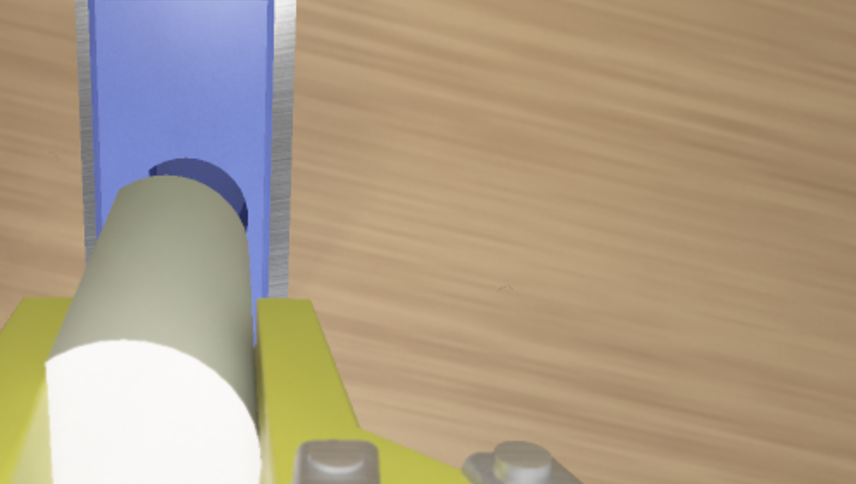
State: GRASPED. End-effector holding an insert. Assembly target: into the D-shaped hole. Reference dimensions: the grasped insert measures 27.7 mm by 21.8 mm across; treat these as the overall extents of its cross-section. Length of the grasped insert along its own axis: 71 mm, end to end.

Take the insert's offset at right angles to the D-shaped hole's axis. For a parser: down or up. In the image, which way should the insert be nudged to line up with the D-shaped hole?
down
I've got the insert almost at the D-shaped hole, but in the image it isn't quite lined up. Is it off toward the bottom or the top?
top
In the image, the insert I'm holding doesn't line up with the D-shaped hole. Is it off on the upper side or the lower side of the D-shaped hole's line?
upper
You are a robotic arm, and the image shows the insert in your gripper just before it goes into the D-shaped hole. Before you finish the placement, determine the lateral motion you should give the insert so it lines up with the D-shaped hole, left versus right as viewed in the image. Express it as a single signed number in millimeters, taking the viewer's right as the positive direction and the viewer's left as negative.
+1 mm
